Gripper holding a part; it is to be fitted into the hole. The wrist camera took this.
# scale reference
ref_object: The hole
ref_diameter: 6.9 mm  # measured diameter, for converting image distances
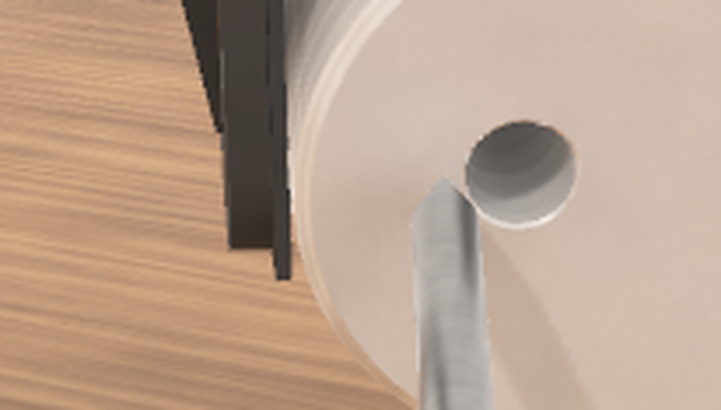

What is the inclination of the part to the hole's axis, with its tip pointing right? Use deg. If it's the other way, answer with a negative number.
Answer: 4.5
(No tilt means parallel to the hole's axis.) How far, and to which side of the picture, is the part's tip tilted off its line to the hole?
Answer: 4.5° to the right
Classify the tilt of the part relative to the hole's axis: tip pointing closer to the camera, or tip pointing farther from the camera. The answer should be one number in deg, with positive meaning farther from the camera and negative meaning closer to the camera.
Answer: 1.3
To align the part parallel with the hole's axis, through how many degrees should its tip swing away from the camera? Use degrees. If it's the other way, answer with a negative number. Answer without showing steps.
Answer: -1.3
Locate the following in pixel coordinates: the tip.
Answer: [443, 181]
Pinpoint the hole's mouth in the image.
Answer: [521, 175]
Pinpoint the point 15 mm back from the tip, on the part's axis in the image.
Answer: [449, 292]
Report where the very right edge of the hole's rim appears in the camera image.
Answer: [575, 159]
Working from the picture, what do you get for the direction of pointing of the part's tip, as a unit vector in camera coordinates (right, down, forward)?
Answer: [-0.02, -0.49, 0.87]
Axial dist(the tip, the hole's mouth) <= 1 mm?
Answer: Yes
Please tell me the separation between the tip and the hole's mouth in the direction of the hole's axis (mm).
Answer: 0
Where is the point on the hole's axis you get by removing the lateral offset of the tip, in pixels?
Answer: [521, 176]
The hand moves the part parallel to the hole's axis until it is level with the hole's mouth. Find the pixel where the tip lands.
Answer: [443, 180]
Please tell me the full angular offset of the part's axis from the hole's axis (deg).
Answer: 4.6
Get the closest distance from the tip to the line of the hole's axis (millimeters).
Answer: 5
